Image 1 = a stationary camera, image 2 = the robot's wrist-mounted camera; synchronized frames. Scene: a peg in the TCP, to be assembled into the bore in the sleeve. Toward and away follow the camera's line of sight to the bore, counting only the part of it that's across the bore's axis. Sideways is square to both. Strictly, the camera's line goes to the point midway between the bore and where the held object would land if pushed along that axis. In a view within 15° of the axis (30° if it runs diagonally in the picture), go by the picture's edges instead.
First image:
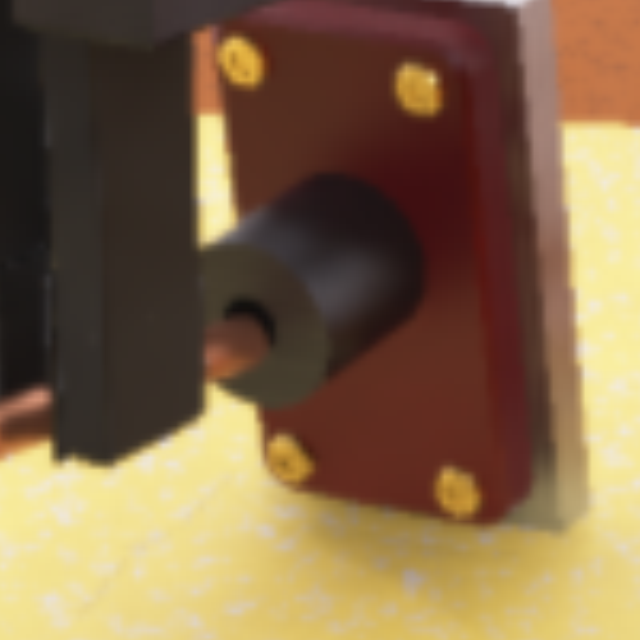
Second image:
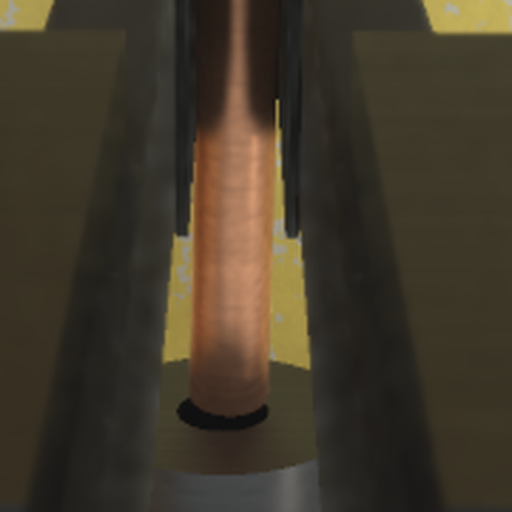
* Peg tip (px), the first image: [244, 341]
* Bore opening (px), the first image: [249, 325]
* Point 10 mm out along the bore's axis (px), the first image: [200, 360]
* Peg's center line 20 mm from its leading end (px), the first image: [140, 379]
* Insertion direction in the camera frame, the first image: [0.36, -0.46, 0.82]
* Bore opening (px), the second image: [222, 410]
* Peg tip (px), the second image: [228, 391]
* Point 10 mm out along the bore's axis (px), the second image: [223, 281]
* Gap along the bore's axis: 1 mm
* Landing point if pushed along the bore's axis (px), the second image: [228, 401]
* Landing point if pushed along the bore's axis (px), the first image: [248, 339]
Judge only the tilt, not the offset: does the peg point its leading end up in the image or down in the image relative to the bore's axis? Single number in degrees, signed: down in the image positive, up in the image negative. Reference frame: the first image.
9.4
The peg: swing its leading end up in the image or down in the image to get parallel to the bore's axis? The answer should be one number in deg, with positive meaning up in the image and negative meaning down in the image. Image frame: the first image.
9.4
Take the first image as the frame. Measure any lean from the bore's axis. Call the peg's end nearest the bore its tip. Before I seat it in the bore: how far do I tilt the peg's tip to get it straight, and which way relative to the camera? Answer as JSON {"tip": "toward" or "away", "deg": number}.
{"tip": "toward", "deg": 6.0}
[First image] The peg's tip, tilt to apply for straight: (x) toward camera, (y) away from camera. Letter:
x
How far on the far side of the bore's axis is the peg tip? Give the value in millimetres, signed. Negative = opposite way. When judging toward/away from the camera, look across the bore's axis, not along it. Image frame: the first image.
1
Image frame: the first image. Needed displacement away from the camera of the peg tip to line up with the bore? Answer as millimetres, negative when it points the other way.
-1
